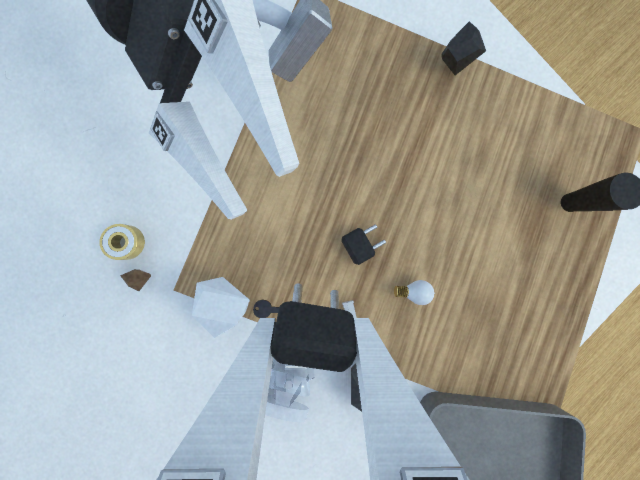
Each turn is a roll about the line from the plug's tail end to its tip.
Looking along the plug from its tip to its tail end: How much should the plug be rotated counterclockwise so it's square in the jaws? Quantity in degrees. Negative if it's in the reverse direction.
-11.6
